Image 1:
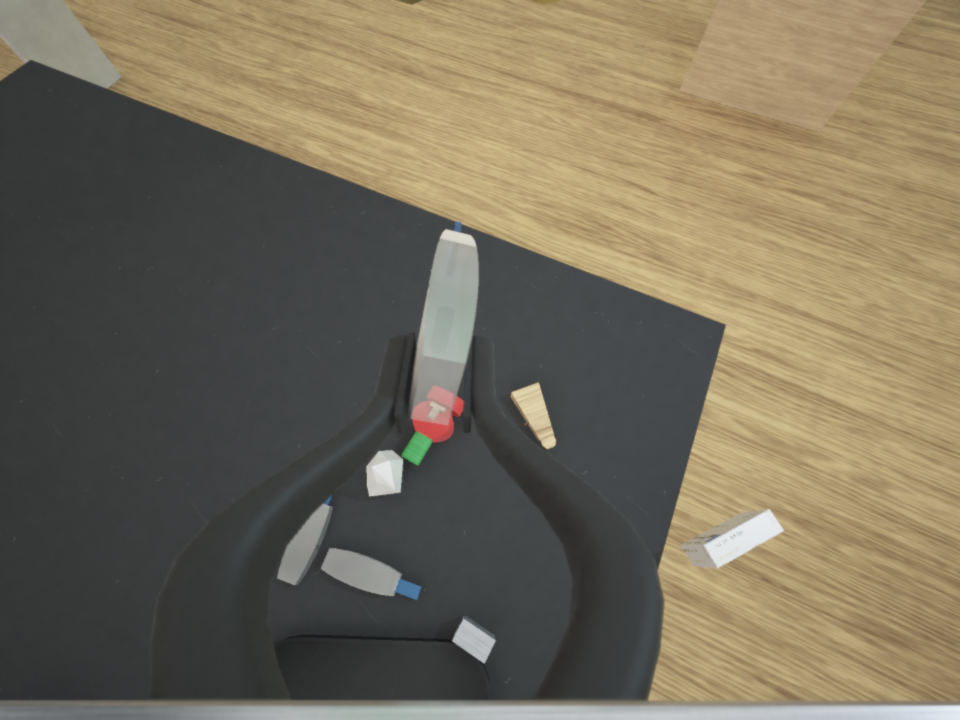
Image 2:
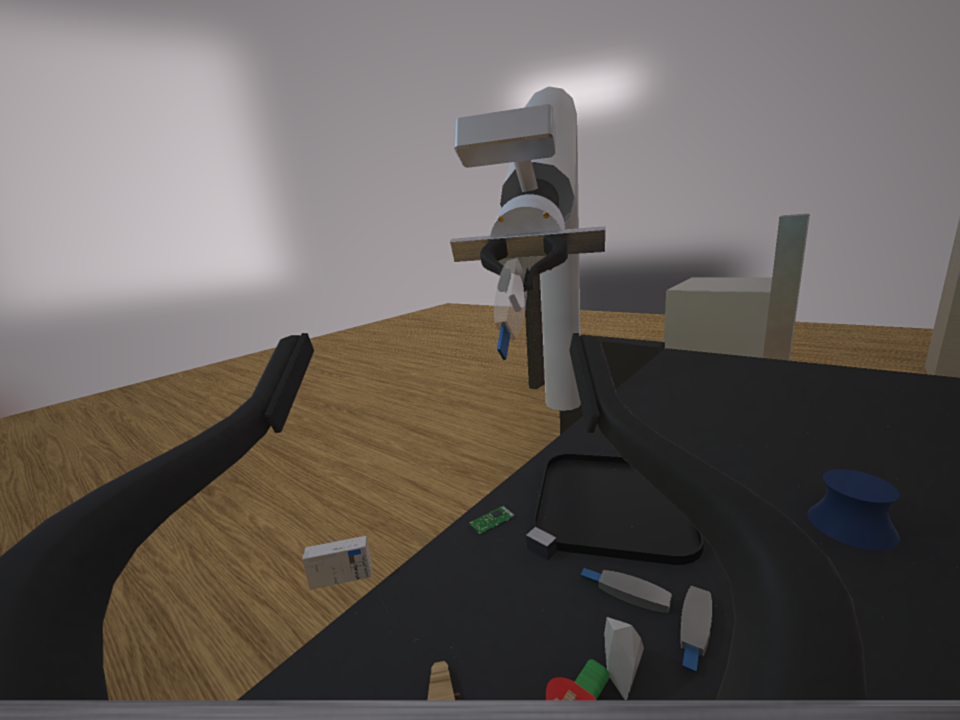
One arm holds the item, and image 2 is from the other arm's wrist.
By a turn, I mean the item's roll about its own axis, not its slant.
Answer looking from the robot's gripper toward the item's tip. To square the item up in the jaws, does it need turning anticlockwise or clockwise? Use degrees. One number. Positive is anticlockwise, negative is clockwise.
14.0

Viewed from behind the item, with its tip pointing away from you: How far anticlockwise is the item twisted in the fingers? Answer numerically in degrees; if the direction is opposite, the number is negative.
-14.0

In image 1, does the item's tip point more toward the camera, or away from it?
away
